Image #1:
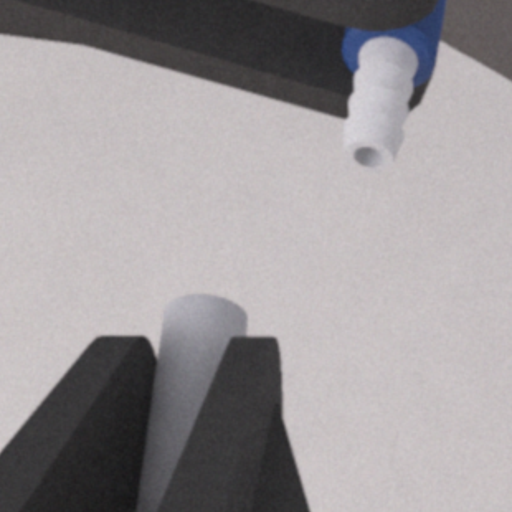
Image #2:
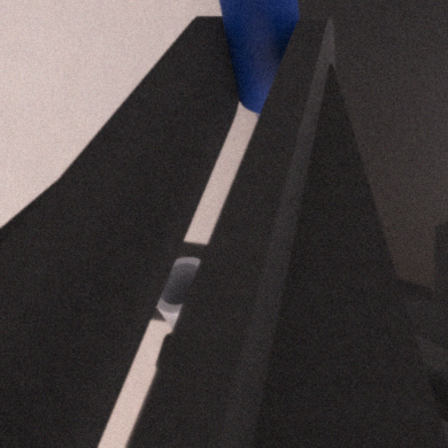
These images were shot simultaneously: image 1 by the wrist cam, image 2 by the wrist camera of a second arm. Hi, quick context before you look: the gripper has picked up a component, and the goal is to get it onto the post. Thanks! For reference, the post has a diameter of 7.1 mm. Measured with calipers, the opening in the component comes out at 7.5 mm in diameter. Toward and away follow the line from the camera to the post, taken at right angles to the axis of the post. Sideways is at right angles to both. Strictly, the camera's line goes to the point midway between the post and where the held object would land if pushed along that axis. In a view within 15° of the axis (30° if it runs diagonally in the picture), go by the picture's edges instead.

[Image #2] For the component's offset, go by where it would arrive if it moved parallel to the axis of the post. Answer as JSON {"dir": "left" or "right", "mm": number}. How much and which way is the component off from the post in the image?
{"dir": "left", "mm": 22}
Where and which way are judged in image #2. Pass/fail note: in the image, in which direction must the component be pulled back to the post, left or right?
Right
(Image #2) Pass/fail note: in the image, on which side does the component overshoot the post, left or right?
Left
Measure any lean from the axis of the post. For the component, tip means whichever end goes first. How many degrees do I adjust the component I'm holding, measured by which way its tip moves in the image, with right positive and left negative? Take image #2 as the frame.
4°
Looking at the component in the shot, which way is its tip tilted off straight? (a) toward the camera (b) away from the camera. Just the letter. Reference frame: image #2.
a
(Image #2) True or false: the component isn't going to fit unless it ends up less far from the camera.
False
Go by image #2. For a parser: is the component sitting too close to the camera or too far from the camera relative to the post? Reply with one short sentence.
It is too close to the camera.
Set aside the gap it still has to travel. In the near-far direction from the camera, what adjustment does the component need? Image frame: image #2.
Move it farther from the camera.
